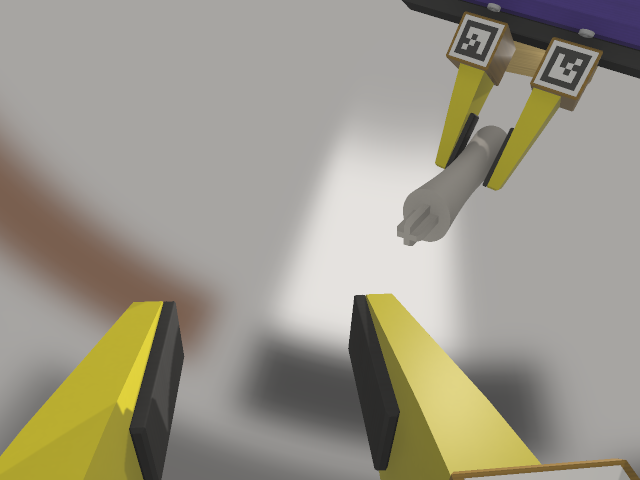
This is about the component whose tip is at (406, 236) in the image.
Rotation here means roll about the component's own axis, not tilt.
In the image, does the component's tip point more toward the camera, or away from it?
toward
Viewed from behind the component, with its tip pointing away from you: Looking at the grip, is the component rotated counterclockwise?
no
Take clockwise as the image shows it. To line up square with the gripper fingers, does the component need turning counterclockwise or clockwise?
clockwise
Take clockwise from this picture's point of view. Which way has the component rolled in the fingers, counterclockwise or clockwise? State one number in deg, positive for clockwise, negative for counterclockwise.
-14
